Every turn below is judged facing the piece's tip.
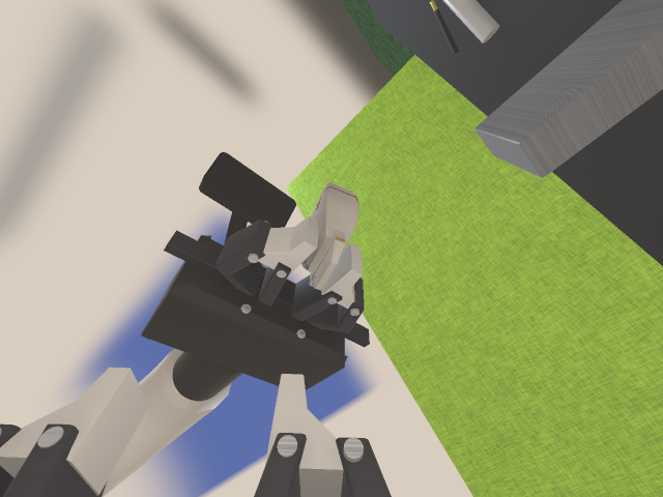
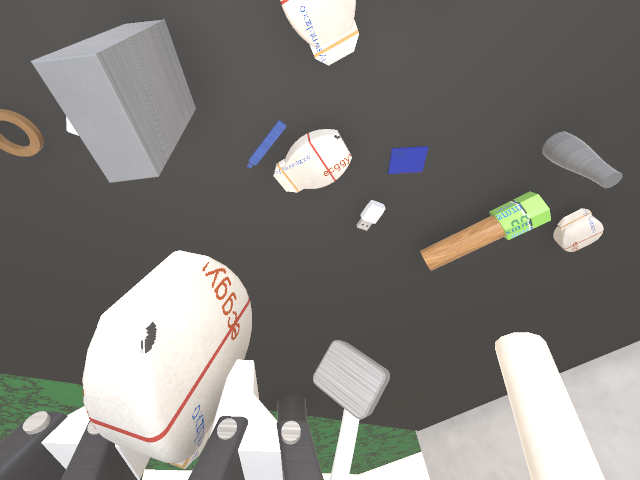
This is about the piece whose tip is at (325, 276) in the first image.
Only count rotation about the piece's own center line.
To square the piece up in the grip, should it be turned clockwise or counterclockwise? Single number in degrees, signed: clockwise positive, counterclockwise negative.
13.6
